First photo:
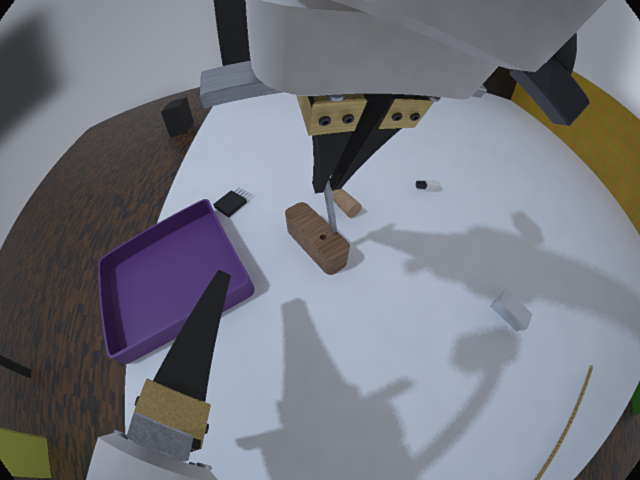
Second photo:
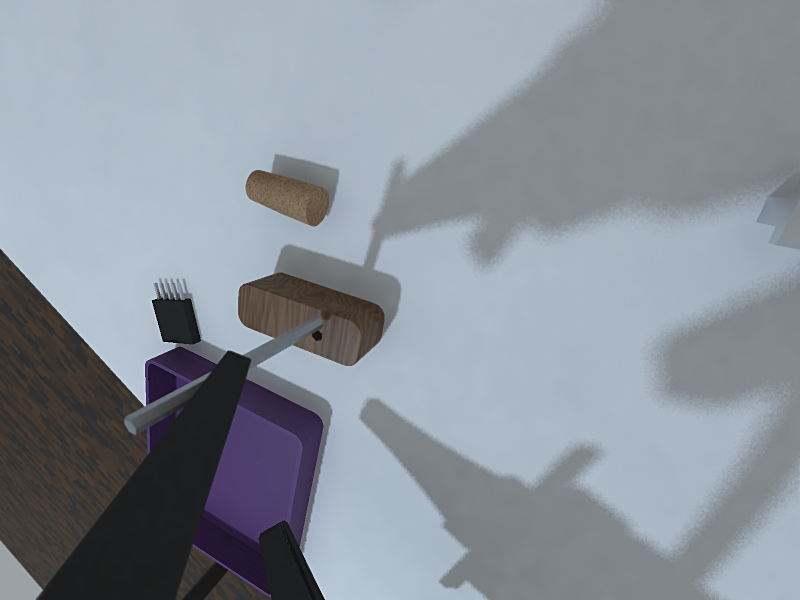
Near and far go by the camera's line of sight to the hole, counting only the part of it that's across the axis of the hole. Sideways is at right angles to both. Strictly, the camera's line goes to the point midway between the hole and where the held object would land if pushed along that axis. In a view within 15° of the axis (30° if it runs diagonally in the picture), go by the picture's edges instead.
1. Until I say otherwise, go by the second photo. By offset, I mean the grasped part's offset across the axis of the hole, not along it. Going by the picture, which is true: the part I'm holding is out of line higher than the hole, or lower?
higher

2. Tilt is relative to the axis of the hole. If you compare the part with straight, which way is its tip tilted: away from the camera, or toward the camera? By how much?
Toward the camera, 9 degrees

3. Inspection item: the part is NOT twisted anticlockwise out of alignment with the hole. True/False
True

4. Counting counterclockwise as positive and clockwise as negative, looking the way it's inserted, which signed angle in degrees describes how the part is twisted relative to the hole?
-18°

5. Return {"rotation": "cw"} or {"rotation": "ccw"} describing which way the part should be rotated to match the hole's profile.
{"rotation": "ccw"}

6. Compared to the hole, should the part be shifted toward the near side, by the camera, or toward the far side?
Toward the far side, 8.1 mm.

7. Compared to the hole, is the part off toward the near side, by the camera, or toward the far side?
Toward the near side, 8.1 mm.

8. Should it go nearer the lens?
No
